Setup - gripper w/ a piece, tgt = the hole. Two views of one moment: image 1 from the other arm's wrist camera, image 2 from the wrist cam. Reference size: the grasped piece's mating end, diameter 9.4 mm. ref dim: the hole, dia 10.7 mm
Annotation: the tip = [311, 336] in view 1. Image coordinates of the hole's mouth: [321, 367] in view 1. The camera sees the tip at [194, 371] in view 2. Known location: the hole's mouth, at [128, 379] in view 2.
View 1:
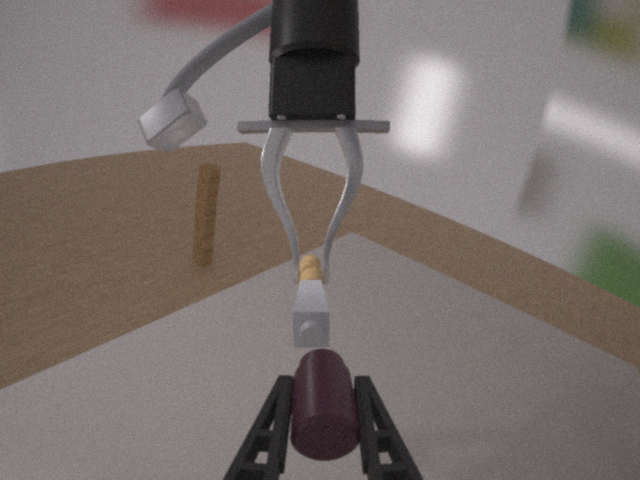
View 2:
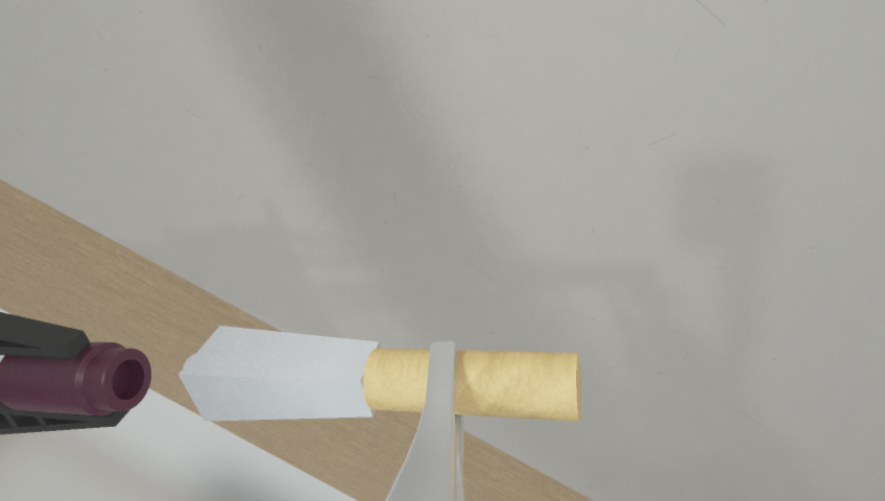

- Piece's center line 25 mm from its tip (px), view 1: [311, 310]
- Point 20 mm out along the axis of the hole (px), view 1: [320, 339]
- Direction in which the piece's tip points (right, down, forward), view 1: [0.03, 0.25, -0.97]
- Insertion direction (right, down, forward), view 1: [0.03, 0.25, -0.97]
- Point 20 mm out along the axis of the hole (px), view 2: [189, 382]
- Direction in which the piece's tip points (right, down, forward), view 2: [-0.95, 0.04, 0.30]
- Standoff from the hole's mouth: 23 mm
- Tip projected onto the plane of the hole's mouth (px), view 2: [123, 368]
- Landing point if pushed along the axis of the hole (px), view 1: [311, 367]

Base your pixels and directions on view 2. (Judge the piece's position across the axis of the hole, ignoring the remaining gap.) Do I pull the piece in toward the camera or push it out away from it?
Push it out away from the camera, 2 mm.

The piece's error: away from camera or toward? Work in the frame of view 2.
Toward the camera.

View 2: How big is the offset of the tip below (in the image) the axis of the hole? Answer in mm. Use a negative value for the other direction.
-3

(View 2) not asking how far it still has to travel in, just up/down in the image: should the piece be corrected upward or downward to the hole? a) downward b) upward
a
